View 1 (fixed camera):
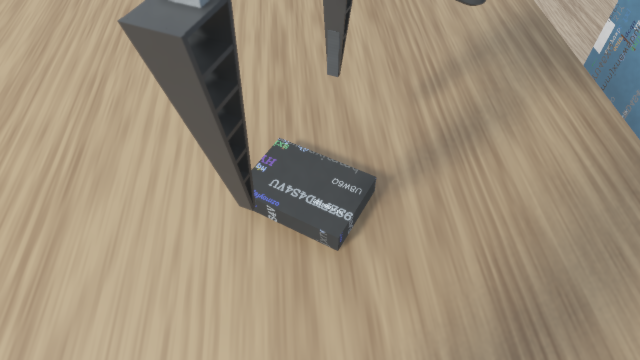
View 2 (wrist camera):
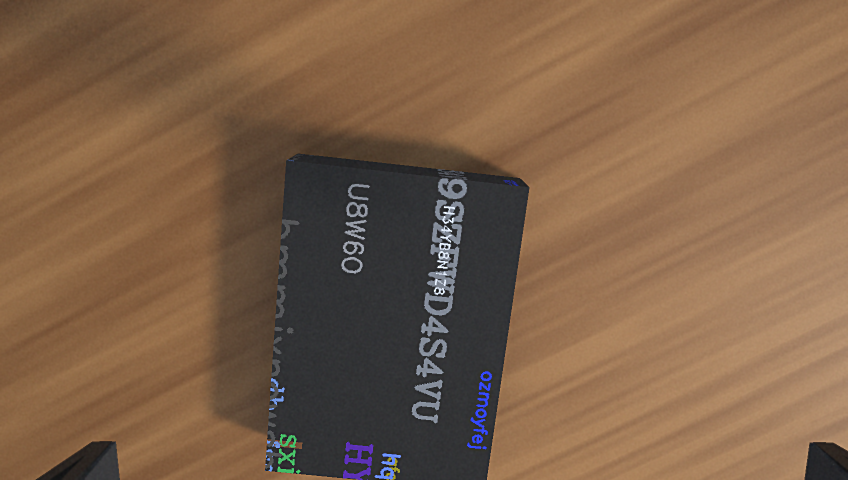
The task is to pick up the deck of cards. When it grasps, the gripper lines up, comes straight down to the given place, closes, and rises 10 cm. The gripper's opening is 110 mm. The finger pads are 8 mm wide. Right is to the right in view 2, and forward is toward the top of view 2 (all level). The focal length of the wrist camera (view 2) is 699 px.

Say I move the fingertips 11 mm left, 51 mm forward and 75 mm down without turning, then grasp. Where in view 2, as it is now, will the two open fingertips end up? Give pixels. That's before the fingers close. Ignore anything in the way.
[180, 116] and [622, 118]

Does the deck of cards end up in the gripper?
No.
